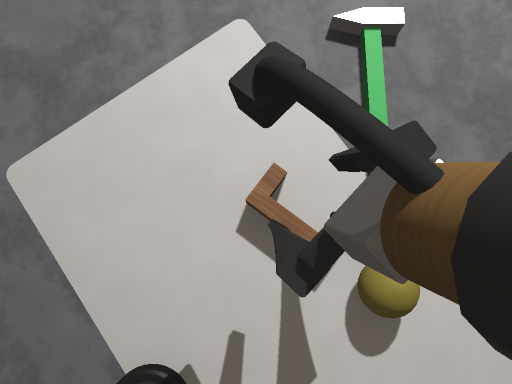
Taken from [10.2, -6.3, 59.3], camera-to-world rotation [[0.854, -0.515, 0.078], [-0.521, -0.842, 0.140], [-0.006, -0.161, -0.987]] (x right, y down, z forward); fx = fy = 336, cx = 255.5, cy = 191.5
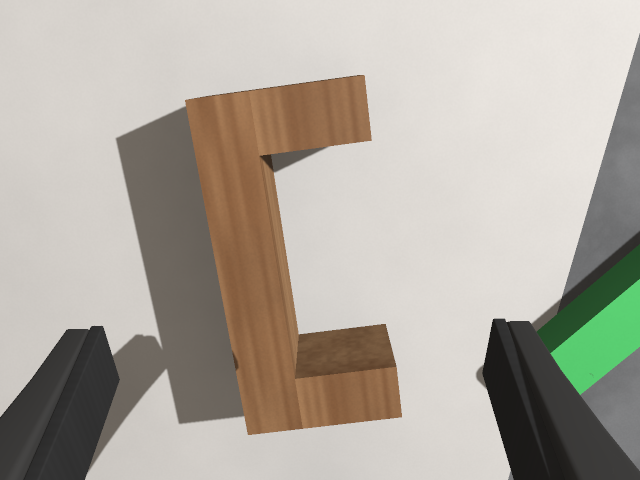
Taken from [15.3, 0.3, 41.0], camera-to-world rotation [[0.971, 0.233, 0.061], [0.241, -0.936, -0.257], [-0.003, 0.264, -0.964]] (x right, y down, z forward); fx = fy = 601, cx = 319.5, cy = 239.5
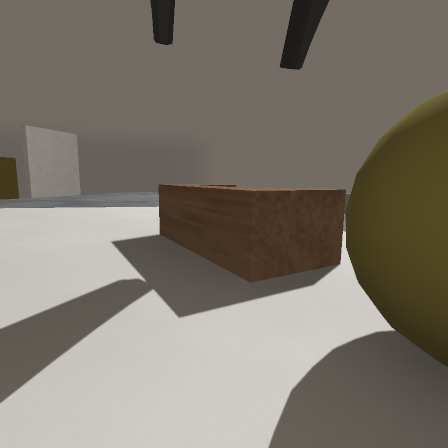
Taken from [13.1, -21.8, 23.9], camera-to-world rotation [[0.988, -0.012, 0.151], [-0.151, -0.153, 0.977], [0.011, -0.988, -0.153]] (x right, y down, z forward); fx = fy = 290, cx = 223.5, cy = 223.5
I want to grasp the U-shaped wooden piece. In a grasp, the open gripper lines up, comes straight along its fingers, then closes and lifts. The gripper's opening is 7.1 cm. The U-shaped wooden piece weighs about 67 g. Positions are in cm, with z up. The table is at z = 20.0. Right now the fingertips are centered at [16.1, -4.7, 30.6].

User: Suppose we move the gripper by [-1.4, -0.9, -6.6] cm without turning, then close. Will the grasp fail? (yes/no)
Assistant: yes

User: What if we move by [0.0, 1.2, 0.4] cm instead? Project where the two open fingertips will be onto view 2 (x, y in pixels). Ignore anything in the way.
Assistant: [115, 303] and [512, 296]

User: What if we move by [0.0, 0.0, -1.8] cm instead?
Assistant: [139, 316] and [465, 310]

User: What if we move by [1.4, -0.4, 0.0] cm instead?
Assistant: [181, 386] and [550, 379]
